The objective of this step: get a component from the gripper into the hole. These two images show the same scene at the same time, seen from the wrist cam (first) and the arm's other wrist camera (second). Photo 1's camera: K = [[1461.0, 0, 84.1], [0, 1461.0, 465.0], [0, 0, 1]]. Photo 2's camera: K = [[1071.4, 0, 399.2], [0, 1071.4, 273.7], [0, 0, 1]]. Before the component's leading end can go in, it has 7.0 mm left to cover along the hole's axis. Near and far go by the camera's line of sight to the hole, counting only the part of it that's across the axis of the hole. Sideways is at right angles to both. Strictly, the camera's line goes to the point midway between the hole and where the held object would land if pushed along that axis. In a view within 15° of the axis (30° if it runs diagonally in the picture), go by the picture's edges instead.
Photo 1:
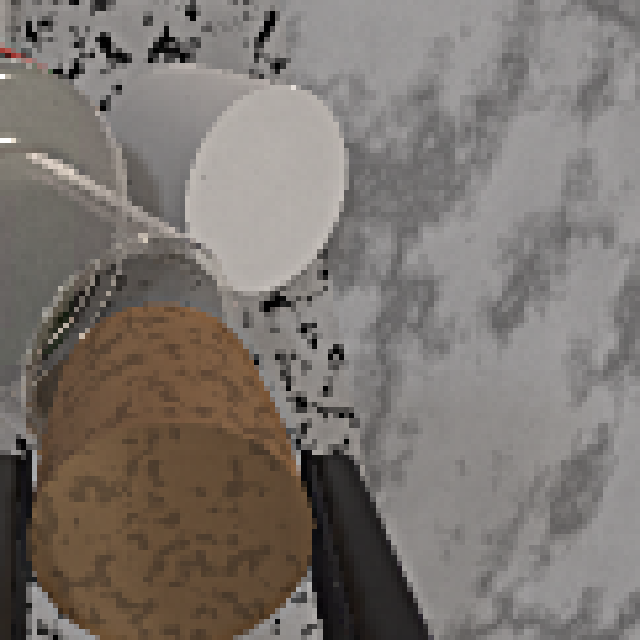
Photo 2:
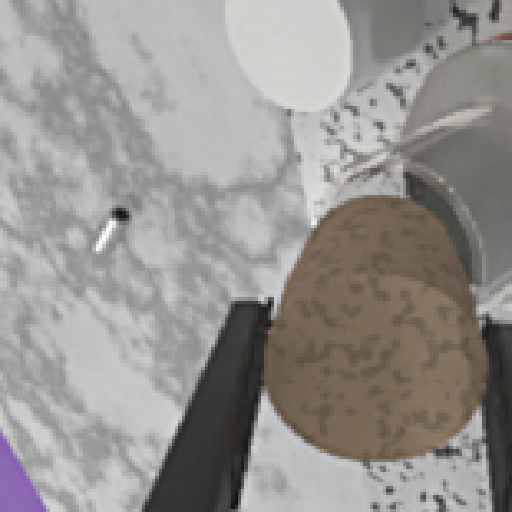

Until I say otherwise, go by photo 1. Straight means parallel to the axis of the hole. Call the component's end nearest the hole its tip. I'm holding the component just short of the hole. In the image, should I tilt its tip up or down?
Down

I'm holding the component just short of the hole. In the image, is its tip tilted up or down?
Up

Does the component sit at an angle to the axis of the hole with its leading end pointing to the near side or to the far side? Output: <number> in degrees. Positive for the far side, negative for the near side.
25

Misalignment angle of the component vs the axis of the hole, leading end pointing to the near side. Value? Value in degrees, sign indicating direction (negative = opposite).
-25

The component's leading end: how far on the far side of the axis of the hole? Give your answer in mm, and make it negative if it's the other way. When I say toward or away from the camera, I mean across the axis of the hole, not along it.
0

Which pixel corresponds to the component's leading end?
[158, 391]

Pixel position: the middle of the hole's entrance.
[134, 359]

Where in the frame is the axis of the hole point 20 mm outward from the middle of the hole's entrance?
[230, 427]

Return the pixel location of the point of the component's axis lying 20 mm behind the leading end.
[165, 480]

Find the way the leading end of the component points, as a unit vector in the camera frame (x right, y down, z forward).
[0.00, -0.56, 0.83]

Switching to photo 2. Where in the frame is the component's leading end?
[379, 263]

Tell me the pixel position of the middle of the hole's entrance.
[396, 252]

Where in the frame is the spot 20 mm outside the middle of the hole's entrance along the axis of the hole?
[325, 295]

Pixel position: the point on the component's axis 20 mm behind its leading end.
[377, 327]

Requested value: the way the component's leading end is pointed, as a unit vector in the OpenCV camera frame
[0.00, -0.48, 0.88]

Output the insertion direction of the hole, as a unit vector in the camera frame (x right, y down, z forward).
[0.55, -0.35, 0.76]

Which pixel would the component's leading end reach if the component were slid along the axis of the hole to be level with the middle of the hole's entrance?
[402, 249]

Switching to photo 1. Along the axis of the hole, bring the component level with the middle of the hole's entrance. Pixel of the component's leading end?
[126, 368]
